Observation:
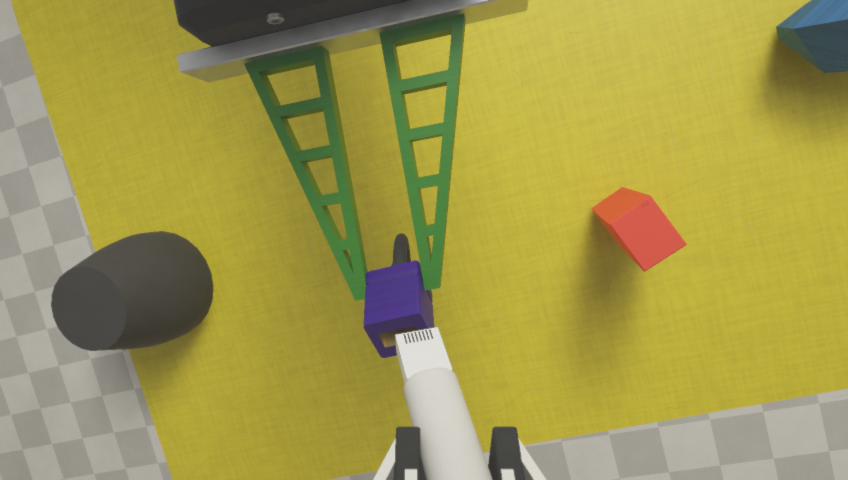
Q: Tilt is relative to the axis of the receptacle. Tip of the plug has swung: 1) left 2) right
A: 1
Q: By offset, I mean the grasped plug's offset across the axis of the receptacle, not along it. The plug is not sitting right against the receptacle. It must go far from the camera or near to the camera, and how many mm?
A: Far from the camera, by 14.2 mm.
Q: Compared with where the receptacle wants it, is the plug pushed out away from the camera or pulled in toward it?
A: Pulled in
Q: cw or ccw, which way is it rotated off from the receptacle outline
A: cw
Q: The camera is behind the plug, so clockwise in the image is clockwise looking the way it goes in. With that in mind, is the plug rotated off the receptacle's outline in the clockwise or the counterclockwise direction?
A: It's rotated off in the clockwise direction.
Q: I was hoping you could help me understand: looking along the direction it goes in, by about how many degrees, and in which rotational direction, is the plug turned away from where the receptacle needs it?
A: 17° clockwise
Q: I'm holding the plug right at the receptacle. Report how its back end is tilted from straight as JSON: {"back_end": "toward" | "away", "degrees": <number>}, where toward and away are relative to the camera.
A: {"back_end": "toward", "degrees": 5}
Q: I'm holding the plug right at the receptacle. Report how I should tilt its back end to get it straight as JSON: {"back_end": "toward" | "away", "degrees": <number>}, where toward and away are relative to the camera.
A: {"back_end": "away", "degrees": 5}
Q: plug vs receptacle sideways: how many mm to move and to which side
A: 4.7 mm, left
